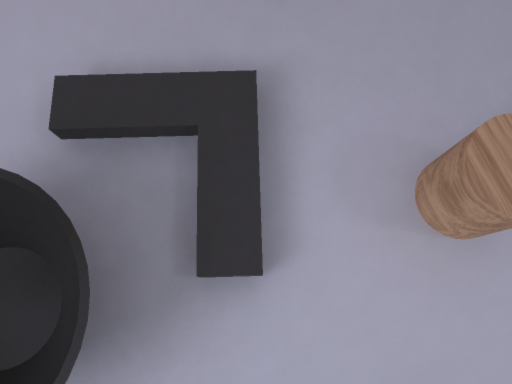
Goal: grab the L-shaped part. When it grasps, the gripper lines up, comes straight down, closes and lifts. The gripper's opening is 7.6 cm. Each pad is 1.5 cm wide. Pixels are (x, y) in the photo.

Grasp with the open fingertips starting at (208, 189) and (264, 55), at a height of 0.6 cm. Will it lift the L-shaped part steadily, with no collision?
No
